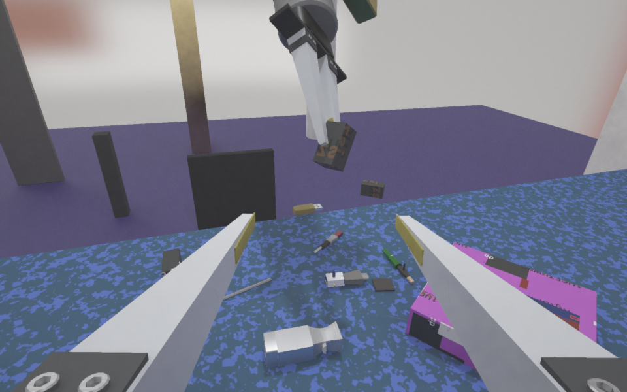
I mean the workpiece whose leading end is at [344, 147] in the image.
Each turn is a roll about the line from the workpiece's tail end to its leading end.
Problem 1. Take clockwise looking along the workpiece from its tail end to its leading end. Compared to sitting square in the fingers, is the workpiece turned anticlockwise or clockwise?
clockwise
